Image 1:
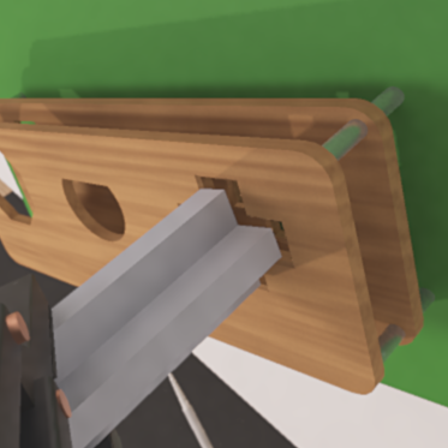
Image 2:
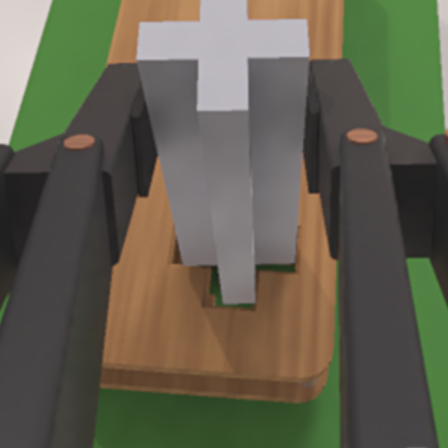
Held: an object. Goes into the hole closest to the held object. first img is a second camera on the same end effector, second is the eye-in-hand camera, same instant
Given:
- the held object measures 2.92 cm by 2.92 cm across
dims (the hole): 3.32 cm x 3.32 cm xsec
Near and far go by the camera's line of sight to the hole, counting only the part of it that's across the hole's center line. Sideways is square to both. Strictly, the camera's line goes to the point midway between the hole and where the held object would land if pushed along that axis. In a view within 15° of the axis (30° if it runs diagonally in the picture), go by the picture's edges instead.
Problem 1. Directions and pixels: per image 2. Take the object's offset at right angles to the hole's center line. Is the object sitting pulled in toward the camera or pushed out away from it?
Pulled in toward the camera, 2.6 mm.

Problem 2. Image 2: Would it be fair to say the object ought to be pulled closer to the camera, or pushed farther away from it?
pushed

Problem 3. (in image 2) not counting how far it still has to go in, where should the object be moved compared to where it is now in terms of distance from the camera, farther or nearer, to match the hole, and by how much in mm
farther, 2.6 mm

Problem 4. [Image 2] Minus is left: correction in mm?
-0.9 mm

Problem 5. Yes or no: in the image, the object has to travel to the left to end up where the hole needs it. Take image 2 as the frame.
Yes

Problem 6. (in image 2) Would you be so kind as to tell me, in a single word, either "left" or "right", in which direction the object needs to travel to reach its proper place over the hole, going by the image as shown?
left

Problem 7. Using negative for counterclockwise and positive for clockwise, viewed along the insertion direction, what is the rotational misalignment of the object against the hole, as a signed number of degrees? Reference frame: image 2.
-6°
